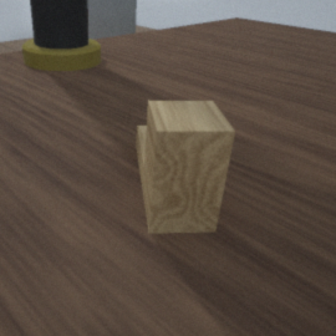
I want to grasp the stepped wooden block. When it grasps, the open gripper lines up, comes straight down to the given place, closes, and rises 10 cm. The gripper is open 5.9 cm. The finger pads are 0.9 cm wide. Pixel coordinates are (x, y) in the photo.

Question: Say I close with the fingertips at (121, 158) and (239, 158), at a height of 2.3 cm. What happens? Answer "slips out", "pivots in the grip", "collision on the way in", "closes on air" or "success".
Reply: success
